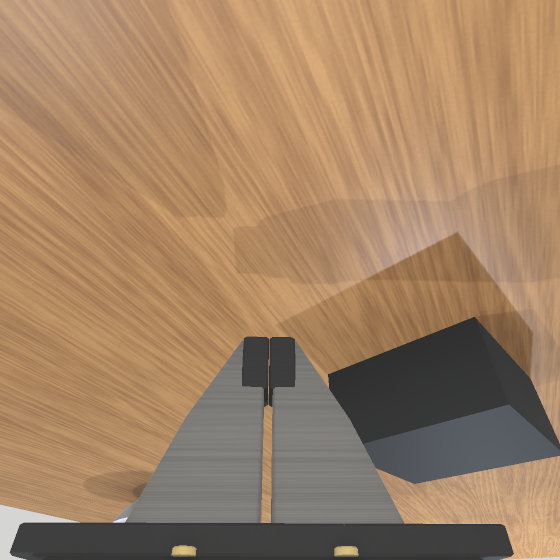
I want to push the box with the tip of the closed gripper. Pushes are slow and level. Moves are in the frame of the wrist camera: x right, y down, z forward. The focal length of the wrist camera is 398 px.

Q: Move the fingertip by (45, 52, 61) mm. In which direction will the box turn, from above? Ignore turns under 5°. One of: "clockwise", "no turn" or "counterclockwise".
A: counterclockwise

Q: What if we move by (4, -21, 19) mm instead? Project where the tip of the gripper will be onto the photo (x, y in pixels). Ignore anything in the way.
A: (282, 282)

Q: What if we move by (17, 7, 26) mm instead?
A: (314, 354)
